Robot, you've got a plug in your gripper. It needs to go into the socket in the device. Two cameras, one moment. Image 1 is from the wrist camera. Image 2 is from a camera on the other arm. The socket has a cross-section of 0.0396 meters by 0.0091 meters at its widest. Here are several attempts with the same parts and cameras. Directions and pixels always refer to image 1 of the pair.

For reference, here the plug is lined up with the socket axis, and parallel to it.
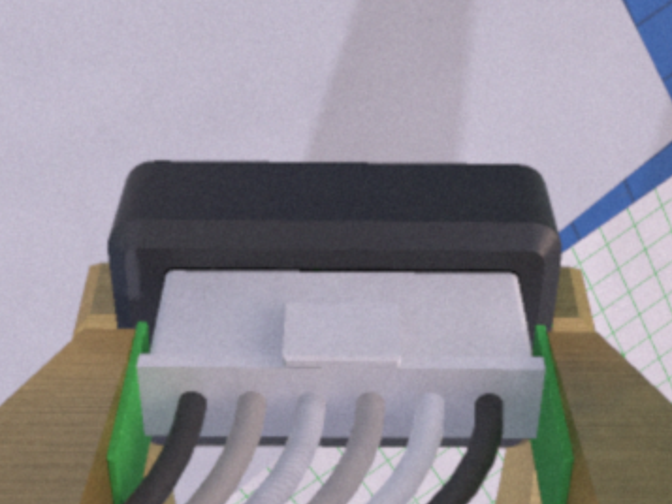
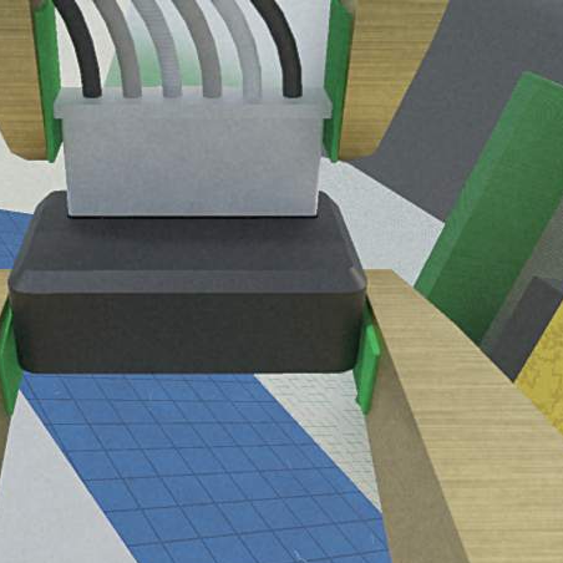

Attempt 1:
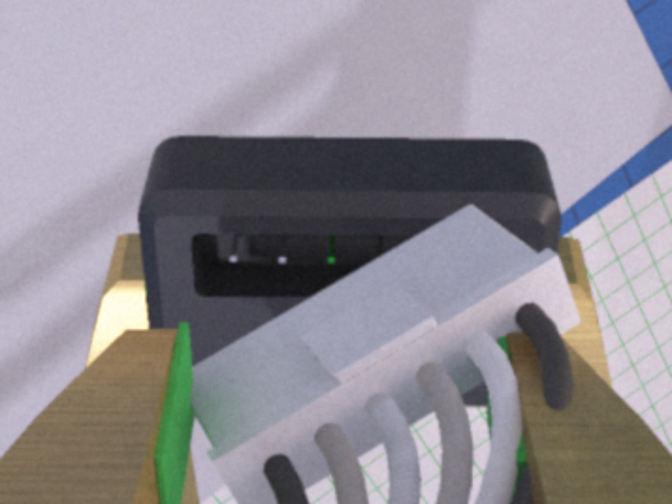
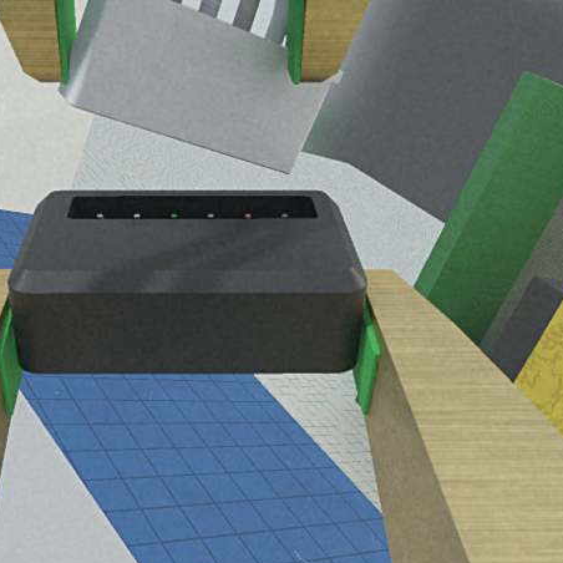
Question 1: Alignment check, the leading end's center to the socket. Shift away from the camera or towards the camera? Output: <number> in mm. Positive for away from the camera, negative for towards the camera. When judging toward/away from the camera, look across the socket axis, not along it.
0.9
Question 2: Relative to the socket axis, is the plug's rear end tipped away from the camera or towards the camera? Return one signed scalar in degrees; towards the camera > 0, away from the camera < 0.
9.3
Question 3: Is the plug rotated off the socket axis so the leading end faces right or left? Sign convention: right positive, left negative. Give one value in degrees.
-21.8
